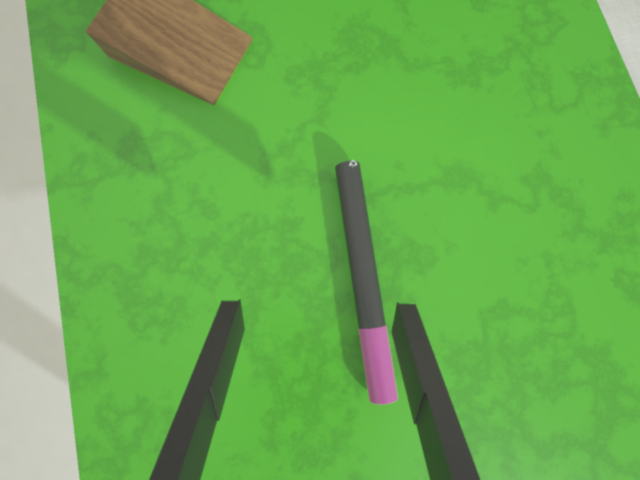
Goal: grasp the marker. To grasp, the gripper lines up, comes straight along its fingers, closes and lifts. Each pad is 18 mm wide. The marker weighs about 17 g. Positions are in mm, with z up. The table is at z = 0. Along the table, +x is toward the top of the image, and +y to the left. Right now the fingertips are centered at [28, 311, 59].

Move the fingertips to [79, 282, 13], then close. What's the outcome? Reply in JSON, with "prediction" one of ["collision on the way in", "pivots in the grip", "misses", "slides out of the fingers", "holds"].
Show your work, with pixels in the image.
Open fingertips: [313, 221] and [421, 223]
Their height above the table: 13 mm
Way in: clear.
The fingers overlap it by 12 mm from their tips.
Width at the pads: 15 mm
Once gripped, the pads press on it about 5° from head-on.
Weight: about 17 g
Center of mass: [364, 276]
The pads can hold that.
Answer: {"prediction": "holds"}

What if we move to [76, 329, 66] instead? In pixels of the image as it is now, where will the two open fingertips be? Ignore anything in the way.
[202, 202] and [352, 205]

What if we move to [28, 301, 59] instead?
[267, 314] and [418, 317]

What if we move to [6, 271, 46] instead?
[335, 360] and [476, 363]

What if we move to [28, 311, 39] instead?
[252, 311] and [384, 313]
